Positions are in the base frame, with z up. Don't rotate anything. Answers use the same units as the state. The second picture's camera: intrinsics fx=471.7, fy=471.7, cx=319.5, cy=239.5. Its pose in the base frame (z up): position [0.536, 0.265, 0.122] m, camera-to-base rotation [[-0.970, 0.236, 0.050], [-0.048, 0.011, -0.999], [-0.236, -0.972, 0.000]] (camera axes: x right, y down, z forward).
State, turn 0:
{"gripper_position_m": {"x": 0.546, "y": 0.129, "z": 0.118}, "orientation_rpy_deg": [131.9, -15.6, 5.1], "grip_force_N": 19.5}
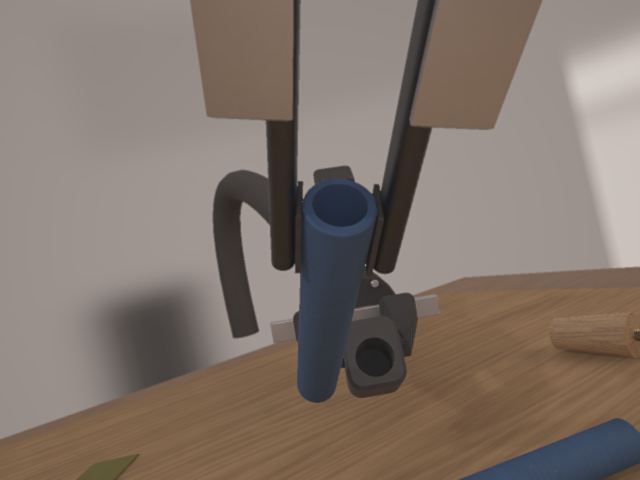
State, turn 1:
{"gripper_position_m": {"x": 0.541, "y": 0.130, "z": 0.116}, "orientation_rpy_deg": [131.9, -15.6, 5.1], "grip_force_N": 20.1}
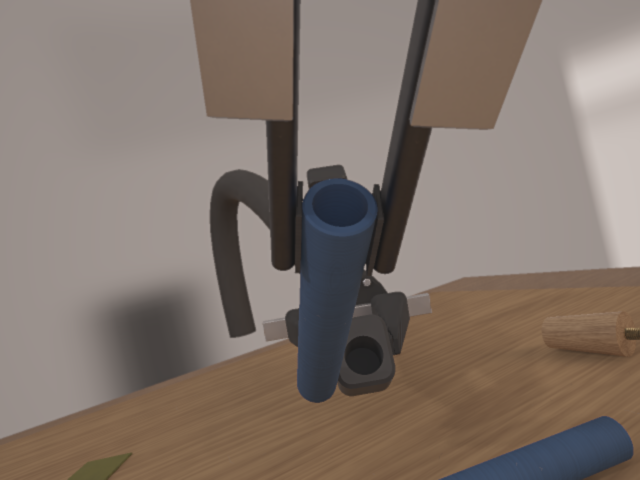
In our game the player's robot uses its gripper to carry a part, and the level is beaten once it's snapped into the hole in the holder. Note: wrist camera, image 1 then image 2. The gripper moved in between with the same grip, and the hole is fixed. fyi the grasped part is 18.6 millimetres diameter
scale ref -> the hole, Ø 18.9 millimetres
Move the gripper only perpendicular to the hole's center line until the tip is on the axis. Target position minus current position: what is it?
{"x": -0.025, "y": -0.006, "z": 0.007}
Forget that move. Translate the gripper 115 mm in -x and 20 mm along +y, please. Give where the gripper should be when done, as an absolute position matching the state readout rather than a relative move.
{"x": 0.426, "y": 0.150, "z": 0.116}
